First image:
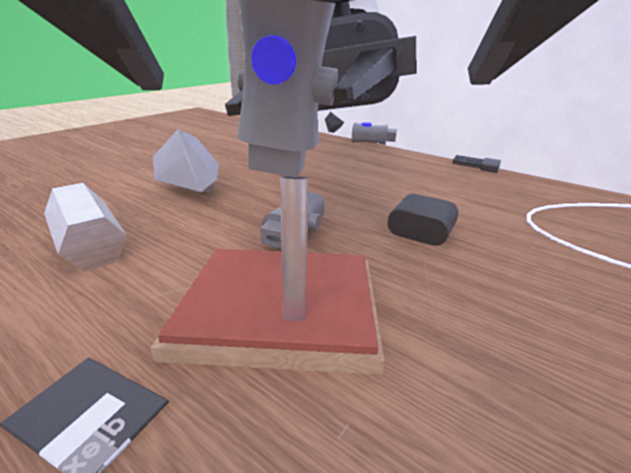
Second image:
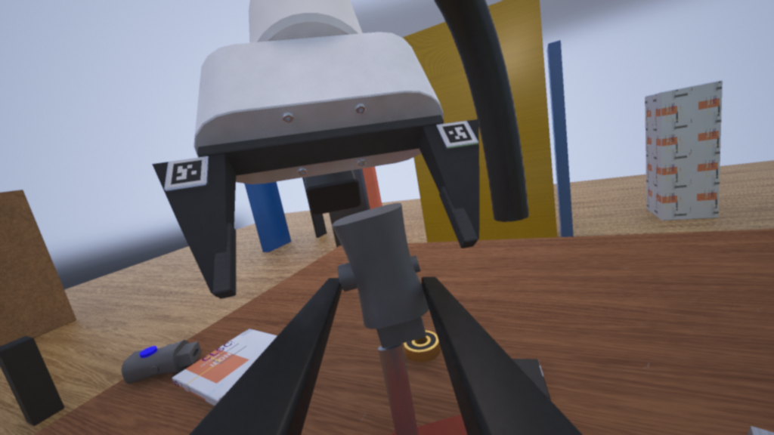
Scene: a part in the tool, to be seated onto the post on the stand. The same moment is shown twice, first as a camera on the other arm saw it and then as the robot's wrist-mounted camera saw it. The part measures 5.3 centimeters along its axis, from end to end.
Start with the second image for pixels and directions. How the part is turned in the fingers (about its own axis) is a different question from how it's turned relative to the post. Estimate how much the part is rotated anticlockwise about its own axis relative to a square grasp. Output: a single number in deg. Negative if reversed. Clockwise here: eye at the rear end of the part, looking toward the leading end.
-1
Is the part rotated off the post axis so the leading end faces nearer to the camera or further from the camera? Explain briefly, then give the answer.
If it were straight, the part would be seen about 53° from end-on
It's seen about 60° from end-on
Its rear end leans 60 - 53 = 7° further from the camera, so its leading end points nearer to the camera
Final answer: Nearer
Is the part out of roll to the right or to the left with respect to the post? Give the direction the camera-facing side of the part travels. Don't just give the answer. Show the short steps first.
Across its leading end, its midline runs from [382, 340] to [425, 329]
Matched to the post, that would run from [382, 342] to [424, 327]
So it's rolled about 8° to the left
Final answer: Left
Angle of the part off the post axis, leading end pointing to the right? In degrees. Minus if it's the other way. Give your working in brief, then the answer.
Leading end at [403, 335]
50 mm back along its center line: [369, 220]
If it were straight, that would be at [383, 221]
The difference has a component of 13.9 px to the left
At about 2.65 px/mm, that's 13.9 / 2.65 = 5.2 mm
Its rear end leans asin(5.2 / 50) = 6° that way, so its leading end points to the right
Final answer: +6
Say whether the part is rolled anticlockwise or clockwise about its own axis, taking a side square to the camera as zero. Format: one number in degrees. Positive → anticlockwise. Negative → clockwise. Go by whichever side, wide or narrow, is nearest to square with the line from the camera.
-6
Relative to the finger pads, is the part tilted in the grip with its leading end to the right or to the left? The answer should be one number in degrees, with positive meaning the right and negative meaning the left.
+16
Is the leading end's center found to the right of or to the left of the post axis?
Right
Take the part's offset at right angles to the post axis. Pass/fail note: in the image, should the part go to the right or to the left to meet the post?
To the left
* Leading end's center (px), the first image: [277, 167]
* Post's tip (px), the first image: [294, 177]
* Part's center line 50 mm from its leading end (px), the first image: [286, 8]
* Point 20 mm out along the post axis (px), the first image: [294, 121]
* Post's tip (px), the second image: [390, 346]
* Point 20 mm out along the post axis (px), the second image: [382, 304]
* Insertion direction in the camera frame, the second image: [0.17, 0.94, 0.28]
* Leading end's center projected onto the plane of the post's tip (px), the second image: [404, 342]
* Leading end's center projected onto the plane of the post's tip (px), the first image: [277, 177]
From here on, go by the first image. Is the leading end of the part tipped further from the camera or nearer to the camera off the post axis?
Further
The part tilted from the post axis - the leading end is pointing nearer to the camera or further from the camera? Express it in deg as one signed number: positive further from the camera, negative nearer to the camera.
+8
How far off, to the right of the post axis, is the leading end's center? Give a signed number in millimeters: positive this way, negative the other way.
-6.3
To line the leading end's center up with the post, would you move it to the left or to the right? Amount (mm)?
Right, 6.3 mm
